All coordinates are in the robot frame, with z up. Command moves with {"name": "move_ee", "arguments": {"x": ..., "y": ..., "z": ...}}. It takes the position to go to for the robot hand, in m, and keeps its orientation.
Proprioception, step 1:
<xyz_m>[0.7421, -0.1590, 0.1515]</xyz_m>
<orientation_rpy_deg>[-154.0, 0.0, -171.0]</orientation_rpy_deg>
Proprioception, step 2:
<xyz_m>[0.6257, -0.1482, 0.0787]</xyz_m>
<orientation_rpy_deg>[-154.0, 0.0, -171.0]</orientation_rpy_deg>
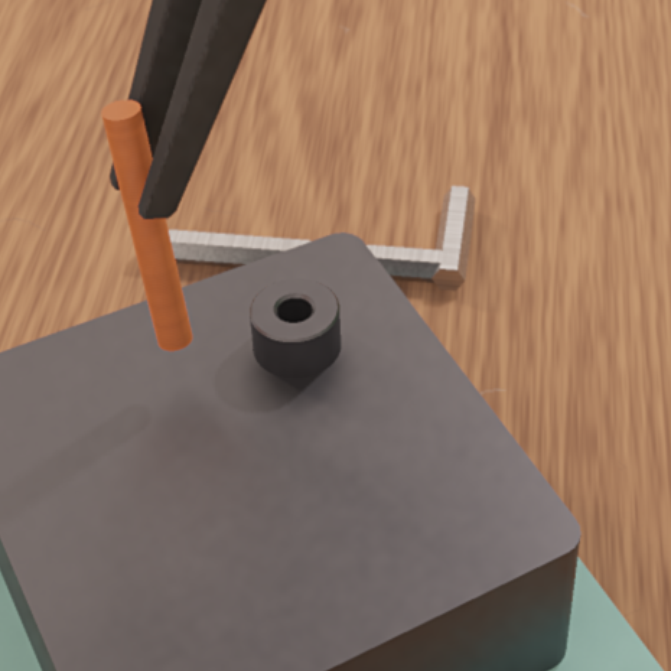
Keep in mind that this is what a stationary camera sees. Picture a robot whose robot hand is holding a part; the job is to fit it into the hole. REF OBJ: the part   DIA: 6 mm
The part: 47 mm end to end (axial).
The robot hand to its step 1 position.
{"name": "move_ee", "arguments": {"x": 0.7421, "y": -0.1590, "z": 0.1515}}

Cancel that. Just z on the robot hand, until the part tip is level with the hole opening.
{"name": "move_ee", "arguments": {"x": 0.6257, "y": -0.1482, "z": 0.0781}}

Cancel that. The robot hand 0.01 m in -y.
{"name": "move_ee", "arguments": {"x": 0.6257, "y": -0.1582, "z": 0.0787}}
